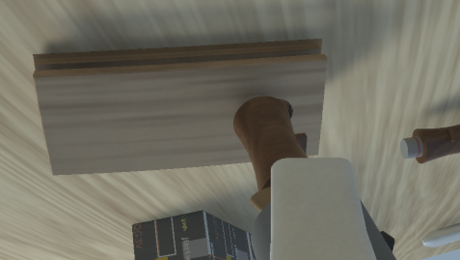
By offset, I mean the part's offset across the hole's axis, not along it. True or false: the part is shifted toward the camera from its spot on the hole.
True

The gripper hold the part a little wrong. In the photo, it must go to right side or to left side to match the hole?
Right side
